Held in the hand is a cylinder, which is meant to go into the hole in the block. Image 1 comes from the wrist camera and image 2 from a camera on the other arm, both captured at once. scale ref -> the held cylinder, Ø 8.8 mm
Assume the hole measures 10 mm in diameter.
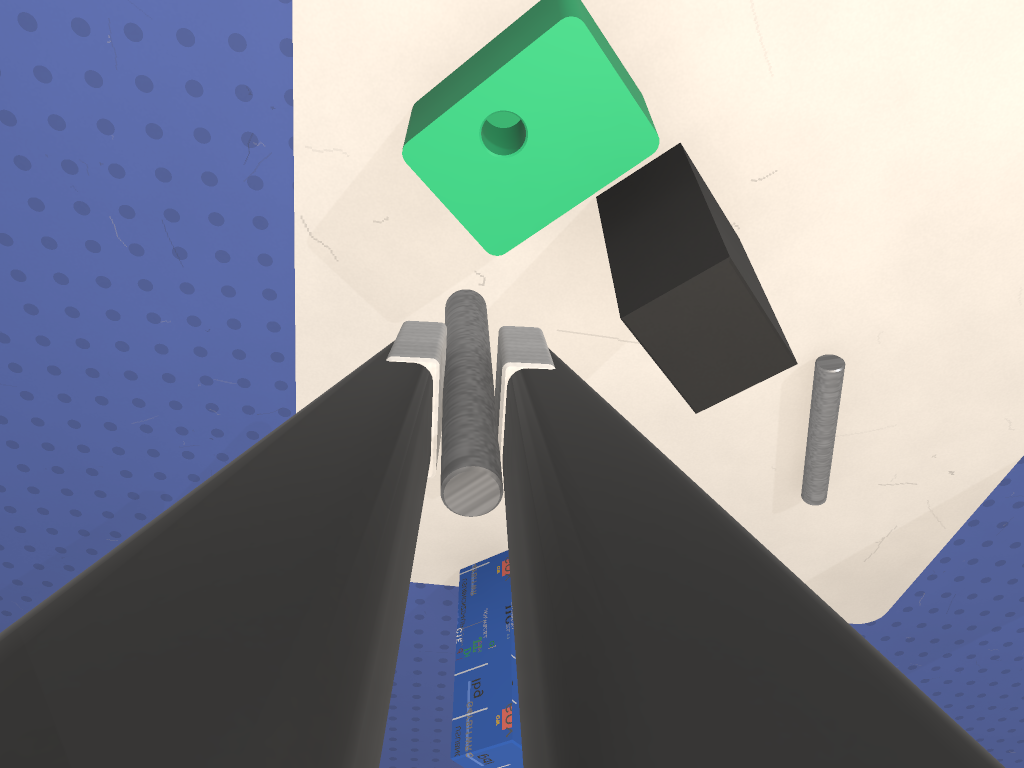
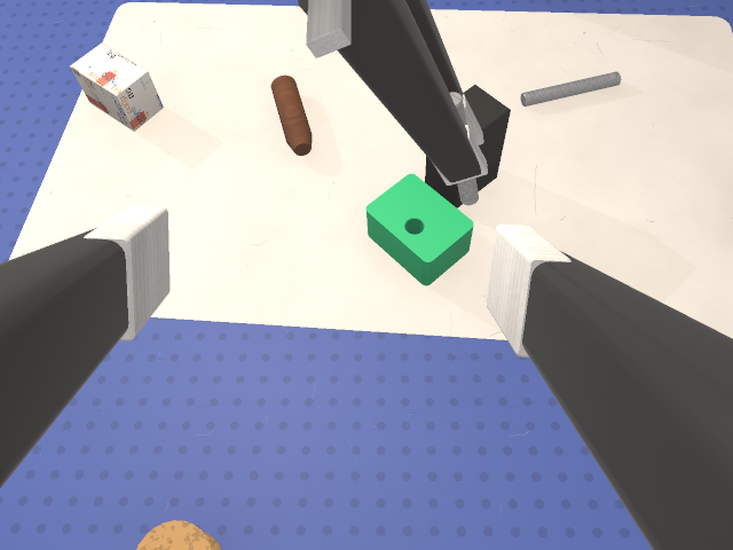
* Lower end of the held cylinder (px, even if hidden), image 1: [465, 307]
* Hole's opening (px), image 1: [503, 134]
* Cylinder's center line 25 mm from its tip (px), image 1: [467, 362]
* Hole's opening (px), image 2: [414, 226]
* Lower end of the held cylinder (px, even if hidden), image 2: [469, 198]
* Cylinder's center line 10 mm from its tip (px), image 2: [467, 185]
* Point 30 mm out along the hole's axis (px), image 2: [415, 191]
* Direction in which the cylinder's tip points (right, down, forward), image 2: [0.24, 0.53, 0.81]
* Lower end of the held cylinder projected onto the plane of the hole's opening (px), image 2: [464, 234]
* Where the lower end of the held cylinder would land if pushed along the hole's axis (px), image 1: [470, 234]
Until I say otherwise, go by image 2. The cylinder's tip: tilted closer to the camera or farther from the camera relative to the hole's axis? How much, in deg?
1° closer
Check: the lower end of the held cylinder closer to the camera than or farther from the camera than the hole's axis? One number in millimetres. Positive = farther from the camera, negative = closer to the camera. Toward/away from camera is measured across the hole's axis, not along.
-2.6
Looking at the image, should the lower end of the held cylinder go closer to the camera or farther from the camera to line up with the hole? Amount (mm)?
2.6 mm farther
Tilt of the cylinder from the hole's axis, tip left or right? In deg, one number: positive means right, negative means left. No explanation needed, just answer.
12
